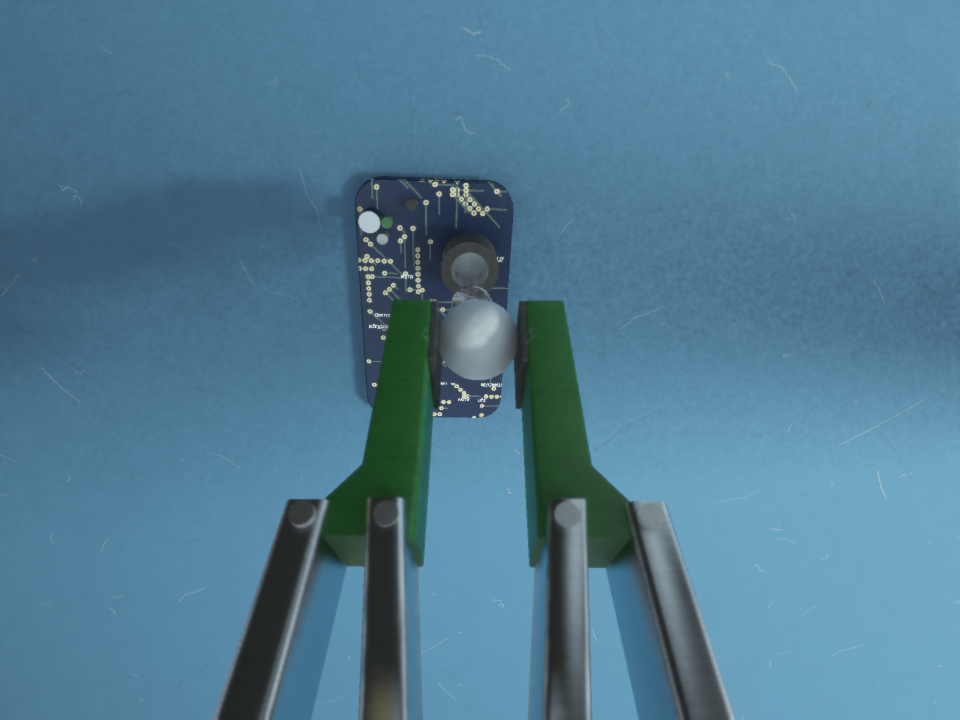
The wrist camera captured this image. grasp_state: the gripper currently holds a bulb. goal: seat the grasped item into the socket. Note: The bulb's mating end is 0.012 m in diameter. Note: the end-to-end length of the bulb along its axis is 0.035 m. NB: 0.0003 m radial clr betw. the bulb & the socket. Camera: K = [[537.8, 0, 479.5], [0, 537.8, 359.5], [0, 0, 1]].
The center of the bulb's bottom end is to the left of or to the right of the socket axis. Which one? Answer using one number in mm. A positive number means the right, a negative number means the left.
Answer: 0
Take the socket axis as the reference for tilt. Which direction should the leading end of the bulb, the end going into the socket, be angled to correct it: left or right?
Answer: right
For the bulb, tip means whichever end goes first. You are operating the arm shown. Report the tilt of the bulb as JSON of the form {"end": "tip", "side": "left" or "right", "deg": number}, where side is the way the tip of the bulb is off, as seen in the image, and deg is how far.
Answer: {"end": "tip", "side": "left", "deg": 3}
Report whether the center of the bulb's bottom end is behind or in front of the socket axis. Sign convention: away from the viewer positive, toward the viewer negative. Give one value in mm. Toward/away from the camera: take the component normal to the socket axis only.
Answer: 0
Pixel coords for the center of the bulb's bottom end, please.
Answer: [471, 303]
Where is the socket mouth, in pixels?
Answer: [469, 270]
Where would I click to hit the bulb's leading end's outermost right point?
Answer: [490, 302]
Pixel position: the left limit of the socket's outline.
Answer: [451, 271]
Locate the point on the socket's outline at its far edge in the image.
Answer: [470, 288]
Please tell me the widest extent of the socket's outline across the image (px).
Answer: 37
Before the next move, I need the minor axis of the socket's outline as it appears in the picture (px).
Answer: 35
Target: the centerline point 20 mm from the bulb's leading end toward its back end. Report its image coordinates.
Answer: [476, 331]
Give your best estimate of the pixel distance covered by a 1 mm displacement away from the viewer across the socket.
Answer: 2.8
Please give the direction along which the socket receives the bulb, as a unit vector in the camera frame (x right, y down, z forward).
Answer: [-0.03, -0.46, 0.89]
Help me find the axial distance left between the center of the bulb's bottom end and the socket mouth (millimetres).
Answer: 31
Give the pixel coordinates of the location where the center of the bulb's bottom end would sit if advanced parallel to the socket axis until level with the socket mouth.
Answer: [469, 270]
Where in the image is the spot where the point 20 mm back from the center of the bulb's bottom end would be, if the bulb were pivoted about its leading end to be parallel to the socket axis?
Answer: [472, 332]
